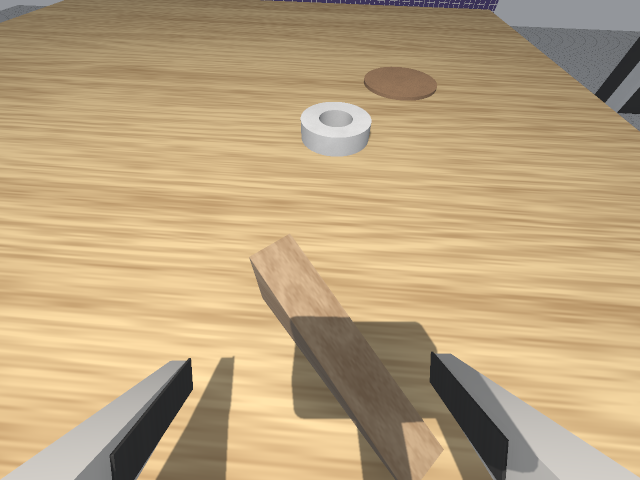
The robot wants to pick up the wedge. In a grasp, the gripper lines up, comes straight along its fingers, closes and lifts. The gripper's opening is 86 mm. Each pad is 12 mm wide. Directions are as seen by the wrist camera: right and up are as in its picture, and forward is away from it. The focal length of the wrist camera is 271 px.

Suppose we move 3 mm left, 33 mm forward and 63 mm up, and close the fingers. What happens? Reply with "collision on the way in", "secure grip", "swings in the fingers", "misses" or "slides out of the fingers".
misses

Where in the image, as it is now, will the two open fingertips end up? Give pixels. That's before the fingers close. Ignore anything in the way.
[219, 208] and [397, 207]

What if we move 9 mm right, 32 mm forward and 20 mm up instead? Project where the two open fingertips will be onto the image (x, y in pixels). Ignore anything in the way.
[243, 297] and [421, 294]

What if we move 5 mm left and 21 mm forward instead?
[203, 349] and [399, 344]

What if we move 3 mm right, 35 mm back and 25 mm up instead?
[134, 339] and [500, 330]

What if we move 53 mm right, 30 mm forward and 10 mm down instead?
[335, 363] and [515, 358]
